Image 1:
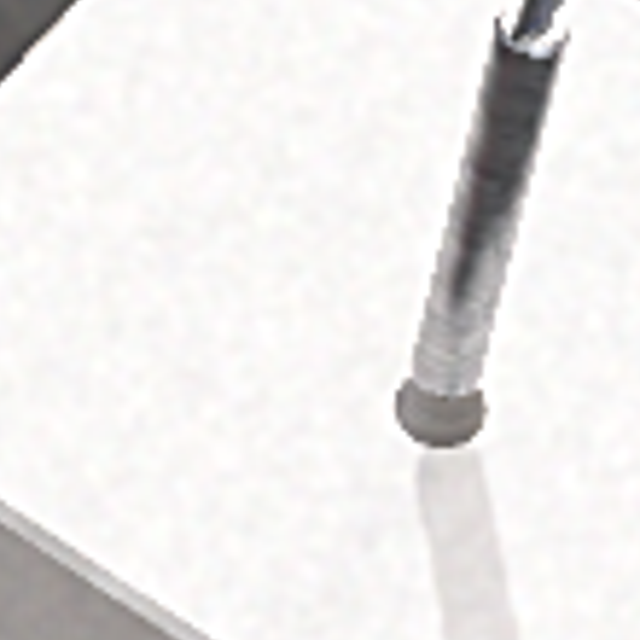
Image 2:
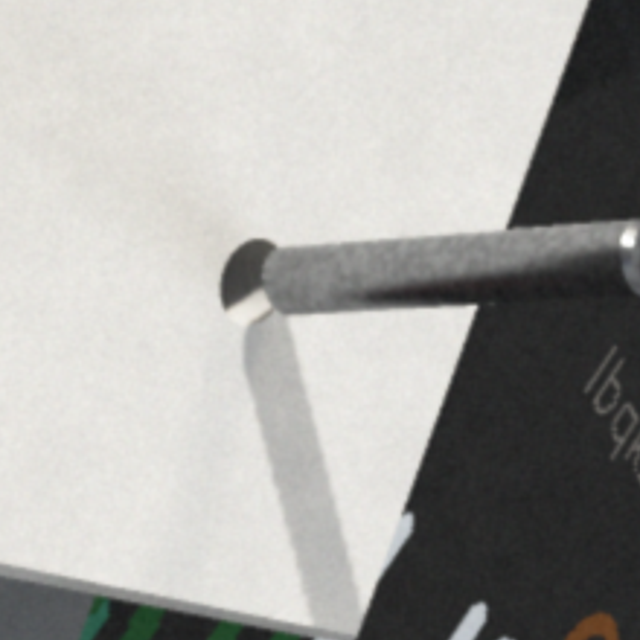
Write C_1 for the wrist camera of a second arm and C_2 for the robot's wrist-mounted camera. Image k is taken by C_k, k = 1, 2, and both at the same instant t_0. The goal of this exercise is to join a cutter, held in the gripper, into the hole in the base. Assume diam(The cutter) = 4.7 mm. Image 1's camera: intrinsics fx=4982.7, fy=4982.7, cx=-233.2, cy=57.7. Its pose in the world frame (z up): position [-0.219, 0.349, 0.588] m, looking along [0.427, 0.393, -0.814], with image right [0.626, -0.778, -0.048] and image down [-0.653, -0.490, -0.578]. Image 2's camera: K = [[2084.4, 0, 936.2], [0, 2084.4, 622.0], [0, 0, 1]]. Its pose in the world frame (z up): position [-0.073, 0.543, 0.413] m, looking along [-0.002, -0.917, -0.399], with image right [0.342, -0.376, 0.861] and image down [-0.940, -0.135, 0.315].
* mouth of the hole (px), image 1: (440, 408)
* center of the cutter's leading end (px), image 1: (443, 377)
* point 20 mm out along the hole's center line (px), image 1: (460, 240)
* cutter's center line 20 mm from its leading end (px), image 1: (502, 144)
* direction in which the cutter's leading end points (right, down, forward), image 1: [-0.10, 0.77, 0.63]
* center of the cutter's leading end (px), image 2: (281, 281)
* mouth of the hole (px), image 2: (253, 281)
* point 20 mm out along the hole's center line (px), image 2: (477, 358)
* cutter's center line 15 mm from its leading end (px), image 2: (458, 270)
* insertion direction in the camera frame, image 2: [-0.86, -0.31, 0.40]
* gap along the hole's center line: 2.7 mm
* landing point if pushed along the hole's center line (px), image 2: (253, 272)
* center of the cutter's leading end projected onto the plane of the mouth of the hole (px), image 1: (441, 398)

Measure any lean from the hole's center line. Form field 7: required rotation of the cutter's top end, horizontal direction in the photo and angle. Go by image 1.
Left, 6°

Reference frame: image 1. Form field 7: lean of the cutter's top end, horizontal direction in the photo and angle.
Right, 6°

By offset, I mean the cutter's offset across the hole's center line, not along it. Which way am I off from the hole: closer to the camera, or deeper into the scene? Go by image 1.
Deeper into the scene.

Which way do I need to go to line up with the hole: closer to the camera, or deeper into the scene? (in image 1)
Closer to the camera.

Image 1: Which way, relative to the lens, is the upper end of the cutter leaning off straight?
Away from the lens

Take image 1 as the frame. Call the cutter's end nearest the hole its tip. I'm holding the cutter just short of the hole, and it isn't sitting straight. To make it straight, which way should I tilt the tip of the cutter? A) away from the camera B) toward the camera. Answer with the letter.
A
